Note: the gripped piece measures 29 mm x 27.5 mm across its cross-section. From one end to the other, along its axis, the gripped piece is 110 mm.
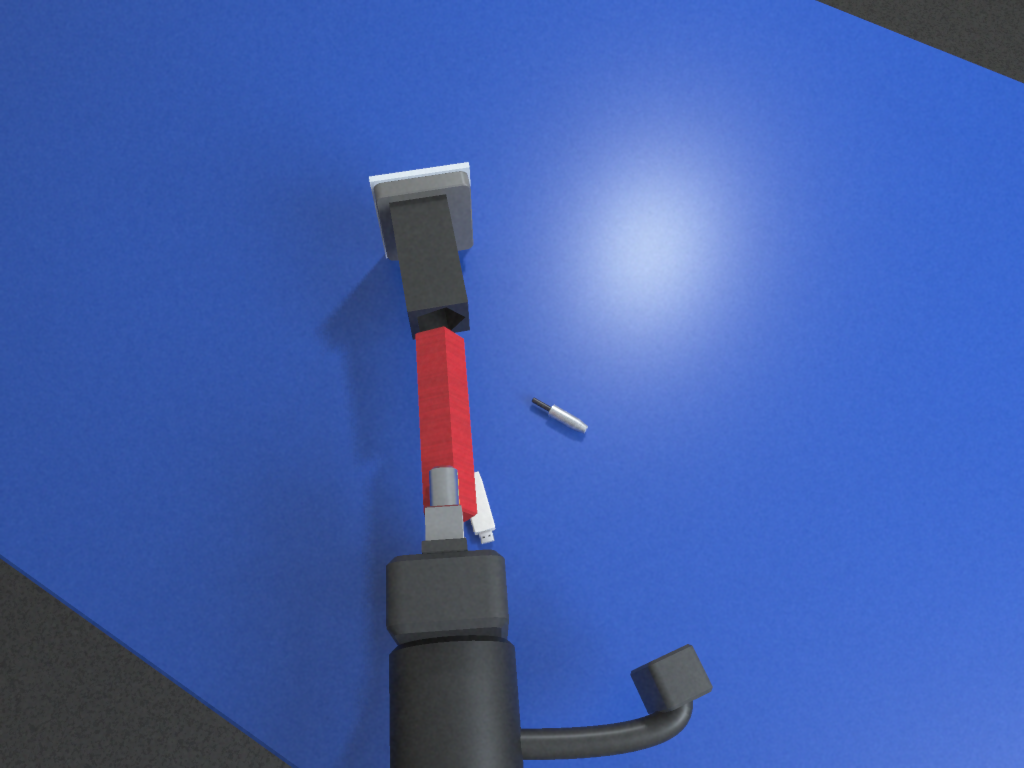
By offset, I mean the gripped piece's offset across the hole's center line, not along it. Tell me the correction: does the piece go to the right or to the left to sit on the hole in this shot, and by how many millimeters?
To the right, 3.0 millimeters
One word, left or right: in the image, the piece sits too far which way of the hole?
left
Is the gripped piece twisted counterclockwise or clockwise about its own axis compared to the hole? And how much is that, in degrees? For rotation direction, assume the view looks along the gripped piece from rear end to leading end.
0°
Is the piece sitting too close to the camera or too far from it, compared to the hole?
Too close
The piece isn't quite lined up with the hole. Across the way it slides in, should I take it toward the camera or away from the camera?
away
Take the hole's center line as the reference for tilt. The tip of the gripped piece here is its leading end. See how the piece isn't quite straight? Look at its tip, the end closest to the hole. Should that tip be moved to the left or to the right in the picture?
Left
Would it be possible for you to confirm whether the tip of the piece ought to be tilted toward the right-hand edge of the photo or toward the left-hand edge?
It ought to be tilted toward the left-hand edge.
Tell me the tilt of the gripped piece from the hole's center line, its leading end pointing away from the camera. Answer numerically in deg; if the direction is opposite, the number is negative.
3
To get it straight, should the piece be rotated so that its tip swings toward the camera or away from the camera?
Toward the camera
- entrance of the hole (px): (439, 321)
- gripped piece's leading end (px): (437, 338)
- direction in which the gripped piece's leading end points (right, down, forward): [-0.09, -0.87, 0.48]
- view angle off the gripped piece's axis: 58°
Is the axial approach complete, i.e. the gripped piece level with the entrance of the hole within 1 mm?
no
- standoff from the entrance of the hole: 14.5 mm
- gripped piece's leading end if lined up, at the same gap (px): (443, 342)
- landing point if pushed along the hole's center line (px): (434, 318)
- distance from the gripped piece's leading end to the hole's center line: 5.9 mm
